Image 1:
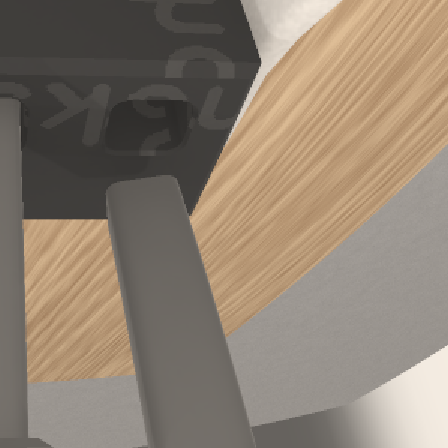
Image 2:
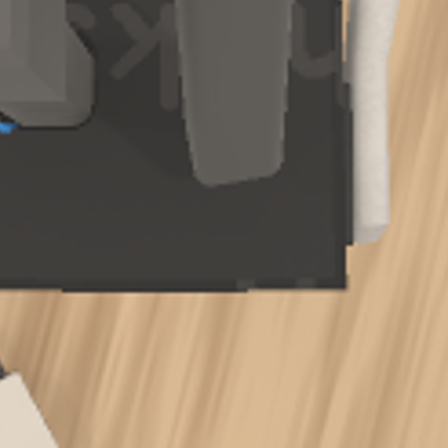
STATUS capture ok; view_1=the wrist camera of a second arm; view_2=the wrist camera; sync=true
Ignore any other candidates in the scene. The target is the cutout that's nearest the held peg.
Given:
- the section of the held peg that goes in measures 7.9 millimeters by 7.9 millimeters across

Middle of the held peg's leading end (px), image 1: (142, 205)
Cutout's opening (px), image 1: (148, 129)
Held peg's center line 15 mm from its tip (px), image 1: (168, 311)
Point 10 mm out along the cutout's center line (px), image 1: (161, 209)
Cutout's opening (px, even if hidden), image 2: (234, 78)
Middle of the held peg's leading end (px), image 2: (233, 140)
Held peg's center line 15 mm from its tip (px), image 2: (232, 79)
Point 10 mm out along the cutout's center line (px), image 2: (233, 65)
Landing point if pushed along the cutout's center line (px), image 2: (233, 145)
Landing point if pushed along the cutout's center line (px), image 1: (136, 163)
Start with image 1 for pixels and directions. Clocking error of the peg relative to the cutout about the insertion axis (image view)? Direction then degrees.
CCW 10 deg
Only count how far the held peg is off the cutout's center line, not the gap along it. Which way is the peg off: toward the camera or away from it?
Away from the camera, 6.1 mm.
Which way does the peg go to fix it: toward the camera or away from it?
Toward the camera, 6.1 mm.
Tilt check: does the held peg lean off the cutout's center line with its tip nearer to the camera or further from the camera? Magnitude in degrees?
15° further
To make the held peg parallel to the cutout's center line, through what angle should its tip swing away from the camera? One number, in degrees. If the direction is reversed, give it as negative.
-15
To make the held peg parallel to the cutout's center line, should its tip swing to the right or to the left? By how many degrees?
5° right
